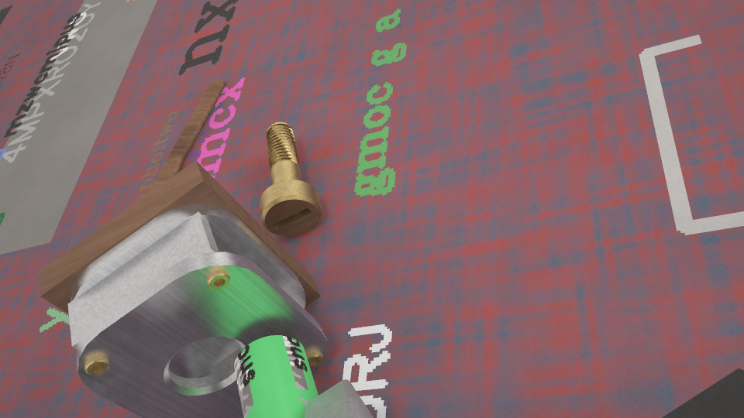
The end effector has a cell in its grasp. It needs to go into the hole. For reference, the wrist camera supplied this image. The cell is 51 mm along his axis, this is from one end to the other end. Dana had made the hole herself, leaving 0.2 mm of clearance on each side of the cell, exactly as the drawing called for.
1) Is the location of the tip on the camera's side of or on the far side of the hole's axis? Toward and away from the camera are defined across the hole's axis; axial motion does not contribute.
far side
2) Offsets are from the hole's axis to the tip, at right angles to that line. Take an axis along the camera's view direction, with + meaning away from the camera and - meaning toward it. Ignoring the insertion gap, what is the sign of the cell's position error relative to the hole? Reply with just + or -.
+
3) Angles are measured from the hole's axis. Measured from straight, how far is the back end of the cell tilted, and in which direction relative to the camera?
2.4°, toward the camera
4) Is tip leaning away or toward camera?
away
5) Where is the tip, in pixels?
(269,359)
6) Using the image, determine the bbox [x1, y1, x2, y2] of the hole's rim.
[169, 340, 244, 392]
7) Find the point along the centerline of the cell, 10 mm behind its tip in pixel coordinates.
(279,398)
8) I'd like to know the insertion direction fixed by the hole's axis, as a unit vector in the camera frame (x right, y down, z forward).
[-0.39, -0.59, 0.71]
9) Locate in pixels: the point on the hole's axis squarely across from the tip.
(210,376)
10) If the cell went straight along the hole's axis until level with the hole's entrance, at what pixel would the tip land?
(266,350)
